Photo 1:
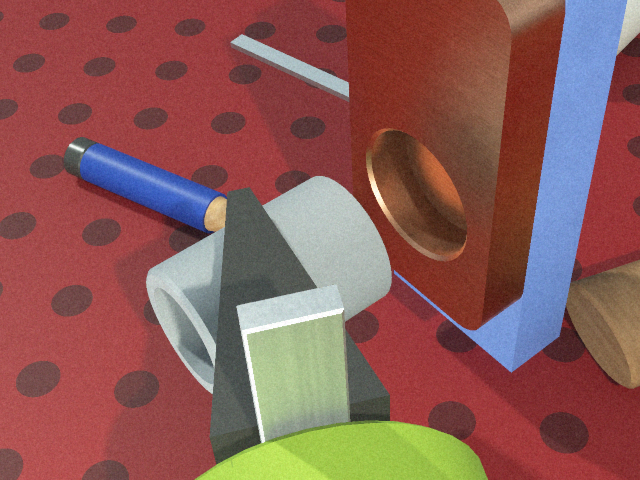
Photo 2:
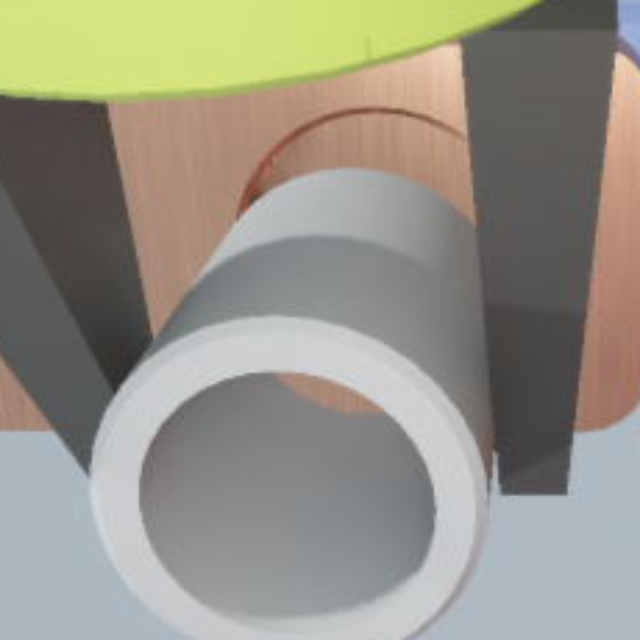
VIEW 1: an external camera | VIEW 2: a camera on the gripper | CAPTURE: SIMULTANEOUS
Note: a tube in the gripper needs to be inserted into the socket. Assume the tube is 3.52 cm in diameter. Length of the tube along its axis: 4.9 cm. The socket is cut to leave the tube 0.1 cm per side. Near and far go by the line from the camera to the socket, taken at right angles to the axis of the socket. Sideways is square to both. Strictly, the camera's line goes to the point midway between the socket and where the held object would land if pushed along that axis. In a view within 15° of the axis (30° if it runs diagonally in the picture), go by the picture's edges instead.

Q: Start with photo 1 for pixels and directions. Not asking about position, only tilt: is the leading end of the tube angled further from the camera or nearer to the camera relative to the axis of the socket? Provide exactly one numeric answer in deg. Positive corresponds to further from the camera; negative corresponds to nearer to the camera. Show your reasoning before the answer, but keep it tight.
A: If it were straight, the tube would be seen about 65° from end-on
It's seen about 66° from end-on
Its rear end leans 66 - 65 = 1° further from the camera, so its leading end points nearer to the camera
=> -1
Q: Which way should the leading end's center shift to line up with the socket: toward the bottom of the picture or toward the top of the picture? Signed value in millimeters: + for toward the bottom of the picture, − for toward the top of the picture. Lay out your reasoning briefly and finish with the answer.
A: Leading end at (346, 237), socket at (414, 196)
Gap along the axis ≈ 23.2 mm
Pushed straight in, it lands at (414, 196)
Its miss has a component of 0.1 px toward the top of the picture
Scale that way ≈ 3.8 px/mm
Offset = 0.1 / 3.8 = 0.0 mm
=> 0.0
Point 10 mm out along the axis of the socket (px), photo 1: (385, 213)
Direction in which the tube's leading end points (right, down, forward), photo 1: [0.79, -0.47, 0.39]
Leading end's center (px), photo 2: (358, 313)
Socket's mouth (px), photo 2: (381, 254)
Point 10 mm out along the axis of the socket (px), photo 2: (372, 277)
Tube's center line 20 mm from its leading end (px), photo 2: (334, 379)
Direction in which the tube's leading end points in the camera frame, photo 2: [0.01, -0.40, 0.92]
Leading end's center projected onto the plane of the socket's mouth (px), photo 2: (381, 254)
